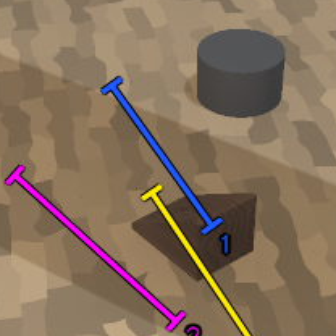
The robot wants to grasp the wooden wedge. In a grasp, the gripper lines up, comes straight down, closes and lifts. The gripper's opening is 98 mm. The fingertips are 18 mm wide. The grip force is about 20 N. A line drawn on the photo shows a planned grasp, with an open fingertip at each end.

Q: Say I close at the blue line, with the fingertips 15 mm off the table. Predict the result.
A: A finger hits the wooden wedge on the way in.
